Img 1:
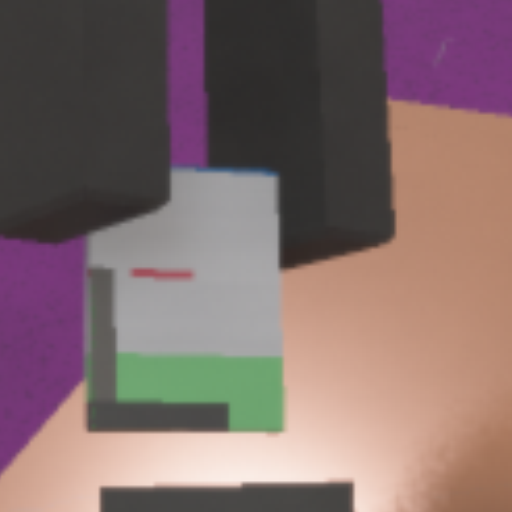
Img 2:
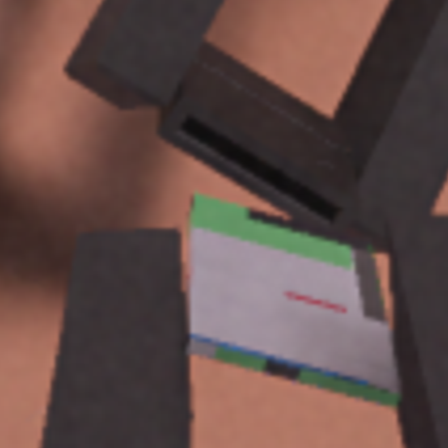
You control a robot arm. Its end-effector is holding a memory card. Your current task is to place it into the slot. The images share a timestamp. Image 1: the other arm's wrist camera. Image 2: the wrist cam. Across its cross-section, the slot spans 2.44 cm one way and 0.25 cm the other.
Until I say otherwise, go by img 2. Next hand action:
Twist the memory card 17° clockwise, as seen from its rear end. Move the memory card 0.002 m to the left and 0.004 m nearer to the camera. Then push it straight in.
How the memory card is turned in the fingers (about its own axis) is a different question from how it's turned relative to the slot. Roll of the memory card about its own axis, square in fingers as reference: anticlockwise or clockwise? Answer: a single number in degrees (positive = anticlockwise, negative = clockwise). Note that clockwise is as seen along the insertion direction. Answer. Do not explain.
-20
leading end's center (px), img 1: (186, 431)
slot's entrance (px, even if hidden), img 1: (225, 485)
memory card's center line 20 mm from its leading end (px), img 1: (184, 263)
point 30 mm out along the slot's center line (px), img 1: (217, 228)
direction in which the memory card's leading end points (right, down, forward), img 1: [0.01, 0.96, -0.29]
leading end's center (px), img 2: (280, 223)
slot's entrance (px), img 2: (259, 170)
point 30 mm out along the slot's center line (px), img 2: (270, 297)
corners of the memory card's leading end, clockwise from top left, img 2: (193, 191), (371, 240), (366, 254), (189, 205)
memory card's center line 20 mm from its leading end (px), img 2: (288, 310)
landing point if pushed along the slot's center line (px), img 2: (278, 199)
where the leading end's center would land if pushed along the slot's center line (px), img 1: (188, 487)
